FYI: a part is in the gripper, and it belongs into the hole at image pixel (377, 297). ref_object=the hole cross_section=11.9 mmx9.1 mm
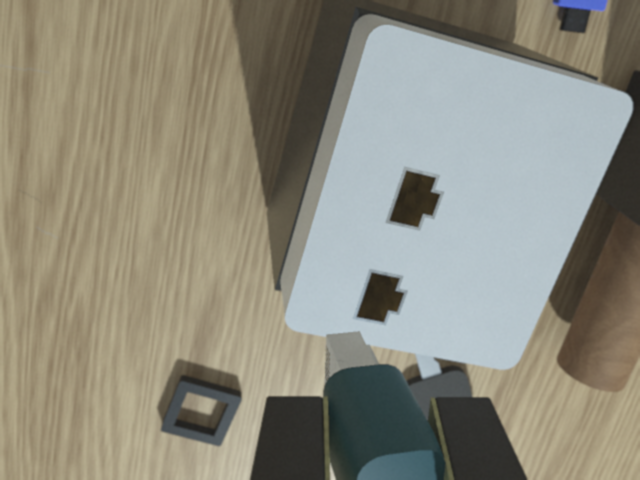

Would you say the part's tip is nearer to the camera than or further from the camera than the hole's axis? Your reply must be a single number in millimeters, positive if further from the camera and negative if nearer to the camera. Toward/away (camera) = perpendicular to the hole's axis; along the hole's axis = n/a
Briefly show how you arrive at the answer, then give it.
Tip at (341, 357), hole at (377, 297)
Gap along the axis ≈ 24.2 mm
Pushed straight in, it lands at (327, 297)
Its miss has a component of 15.3 px nearer to the camera
Scale that way ≈ 3.83 px/mm
Offset = 15.3 / 3.83 = 4.0 mm
=> -4.0

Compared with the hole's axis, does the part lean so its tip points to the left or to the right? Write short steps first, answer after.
Tip at (341, 357)
30 mm back along its center line: (387, 466)
If it were straight, that would be at (367, 465)
The difference has a component of 17.9 px to the right
At about 6.42 px/mm, that's 17.9 / 6.42 = 2.8 mm
Its rear end leans asin(2.8 / 30) = 5° that way, so its tip points to the left
=> left

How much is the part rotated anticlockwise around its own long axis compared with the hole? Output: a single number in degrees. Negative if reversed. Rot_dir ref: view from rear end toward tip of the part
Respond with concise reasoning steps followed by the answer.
Across its tip, its midline runs from (319, 359) to (363, 355)
Matched to the hole, that would run from (320, 354) to (362, 359)
So it's rolled about 15° anticlockwise
=> 15

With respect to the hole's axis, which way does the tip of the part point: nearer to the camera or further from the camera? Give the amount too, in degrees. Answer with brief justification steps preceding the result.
If it were straight, the part would be seen about 34° from end-on
It's seen about 37° from end-on
Its rear end leans 37 - 34 = 3° further from the camera, so its tip points nearer to the camera
=> 3 degrees nearer

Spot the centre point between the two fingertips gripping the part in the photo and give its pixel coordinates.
(377, 418)

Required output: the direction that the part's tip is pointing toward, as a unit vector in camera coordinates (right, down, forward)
[-0.21, -0.42, 0.88]

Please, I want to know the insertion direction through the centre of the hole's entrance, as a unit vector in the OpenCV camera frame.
[-0.11, -0.40, 0.91]

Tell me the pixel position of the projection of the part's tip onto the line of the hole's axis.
(400, 356)
